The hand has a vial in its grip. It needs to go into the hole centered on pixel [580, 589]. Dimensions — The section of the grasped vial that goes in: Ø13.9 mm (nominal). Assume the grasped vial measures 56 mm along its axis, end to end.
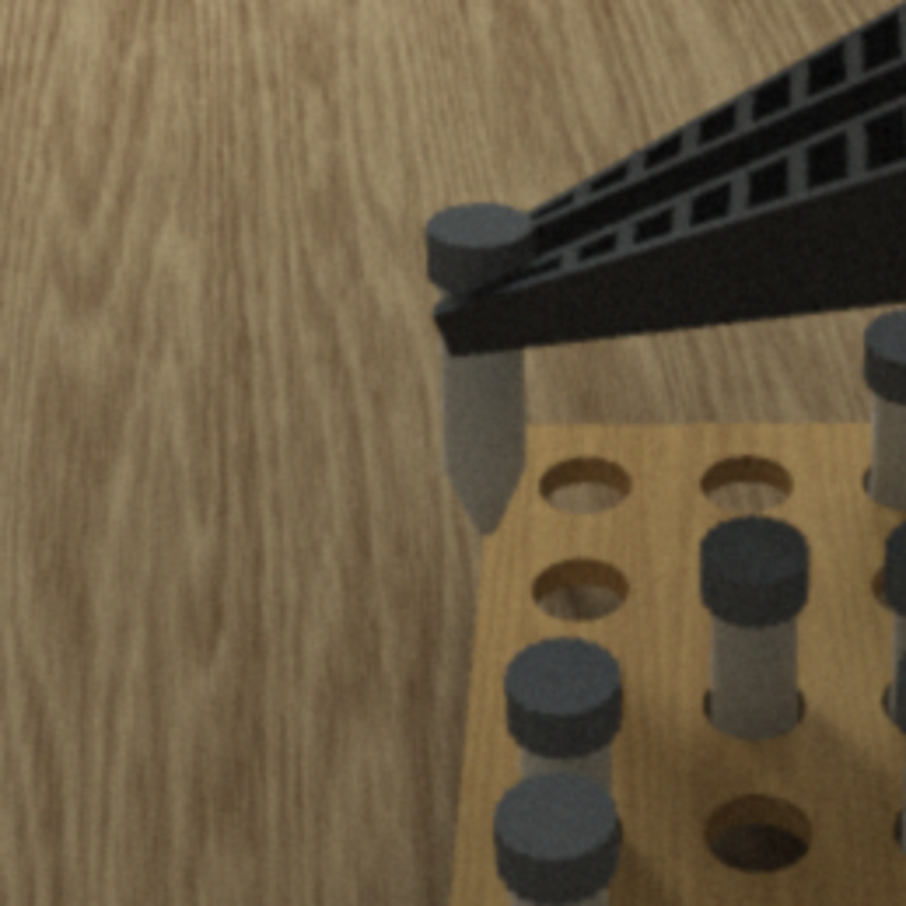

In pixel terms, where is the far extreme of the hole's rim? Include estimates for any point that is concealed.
(578, 558)

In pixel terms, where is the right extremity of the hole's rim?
(629, 586)

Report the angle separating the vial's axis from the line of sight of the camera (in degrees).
59°

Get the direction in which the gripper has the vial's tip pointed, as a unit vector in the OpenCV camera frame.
[0.00, 0.93, 0.37]

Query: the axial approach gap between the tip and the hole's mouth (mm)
12.1 mm

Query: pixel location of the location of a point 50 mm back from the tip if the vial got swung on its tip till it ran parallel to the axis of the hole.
(472, 281)

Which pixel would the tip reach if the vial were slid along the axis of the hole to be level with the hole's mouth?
(489, 586)

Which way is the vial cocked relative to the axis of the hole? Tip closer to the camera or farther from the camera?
closer

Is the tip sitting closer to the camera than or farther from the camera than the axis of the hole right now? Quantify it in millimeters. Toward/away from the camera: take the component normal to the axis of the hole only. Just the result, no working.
farther, 2.0 mm

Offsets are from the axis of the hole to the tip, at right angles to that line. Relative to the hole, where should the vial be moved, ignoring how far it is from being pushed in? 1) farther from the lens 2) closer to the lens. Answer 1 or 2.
2

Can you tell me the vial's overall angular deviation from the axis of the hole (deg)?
8°
